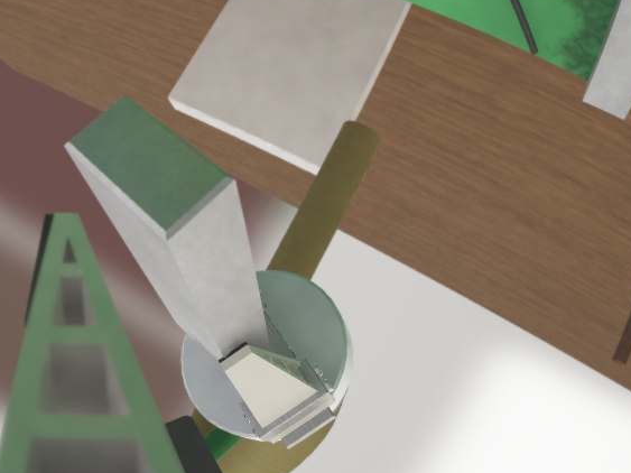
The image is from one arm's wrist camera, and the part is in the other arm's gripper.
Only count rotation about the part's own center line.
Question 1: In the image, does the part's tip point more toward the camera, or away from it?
Toward
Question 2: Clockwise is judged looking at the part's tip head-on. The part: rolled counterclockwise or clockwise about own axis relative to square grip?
Counterclockwise
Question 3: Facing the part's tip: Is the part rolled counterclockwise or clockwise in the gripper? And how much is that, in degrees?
14° counterclockwise
